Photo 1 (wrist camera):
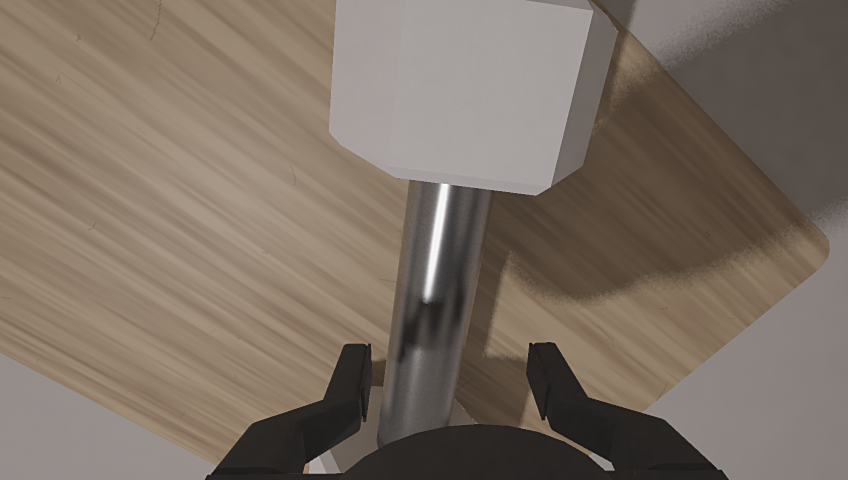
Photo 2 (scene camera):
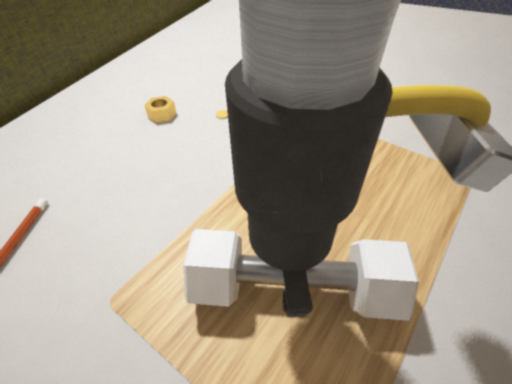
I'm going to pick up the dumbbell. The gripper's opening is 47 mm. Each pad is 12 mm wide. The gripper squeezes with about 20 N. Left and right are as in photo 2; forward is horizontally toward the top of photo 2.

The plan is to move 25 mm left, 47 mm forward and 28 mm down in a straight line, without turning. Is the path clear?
No
